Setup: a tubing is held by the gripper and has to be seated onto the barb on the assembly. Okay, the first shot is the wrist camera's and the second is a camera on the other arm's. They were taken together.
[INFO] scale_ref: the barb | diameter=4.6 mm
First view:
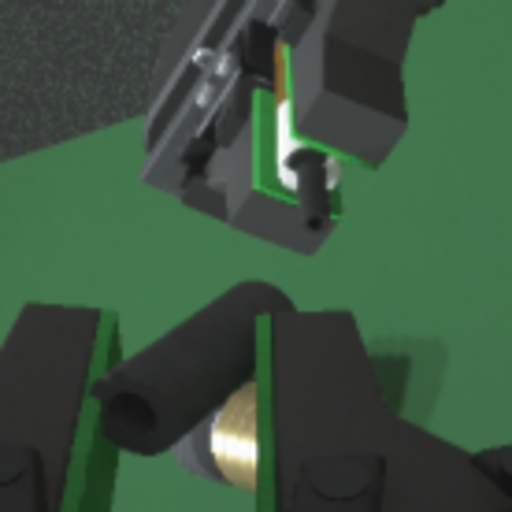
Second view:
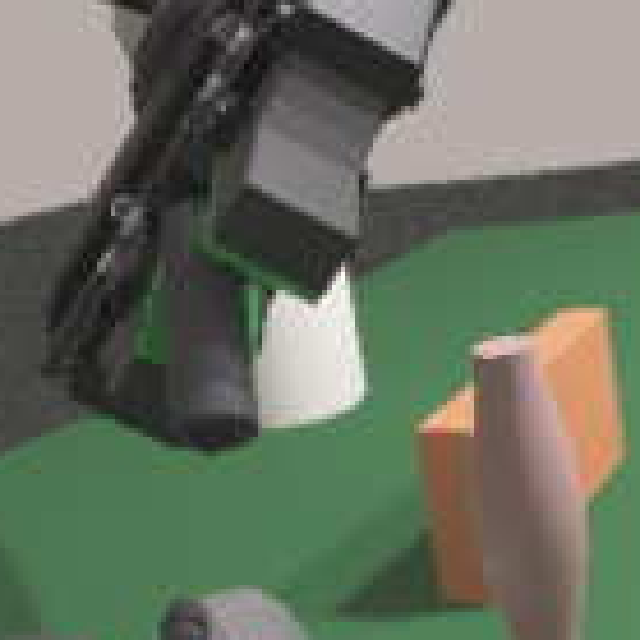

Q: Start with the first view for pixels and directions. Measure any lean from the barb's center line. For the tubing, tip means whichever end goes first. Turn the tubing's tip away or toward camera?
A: toward

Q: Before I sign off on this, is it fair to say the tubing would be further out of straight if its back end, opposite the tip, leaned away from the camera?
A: No

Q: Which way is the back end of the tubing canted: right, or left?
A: It's canted left.

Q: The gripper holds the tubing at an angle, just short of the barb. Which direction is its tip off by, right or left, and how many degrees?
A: Right, 22 degrees

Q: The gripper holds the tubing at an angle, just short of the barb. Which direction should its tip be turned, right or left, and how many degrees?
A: Left, 22 degrees

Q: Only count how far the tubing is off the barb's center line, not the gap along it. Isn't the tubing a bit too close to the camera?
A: Yes

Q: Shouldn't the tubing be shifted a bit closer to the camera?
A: No

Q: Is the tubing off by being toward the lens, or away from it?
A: Toward the lens, 2 mm.

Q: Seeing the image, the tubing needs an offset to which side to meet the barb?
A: The right

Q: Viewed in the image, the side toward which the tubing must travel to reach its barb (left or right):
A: Right

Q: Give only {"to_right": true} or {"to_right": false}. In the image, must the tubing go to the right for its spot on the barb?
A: {"to_right": true}
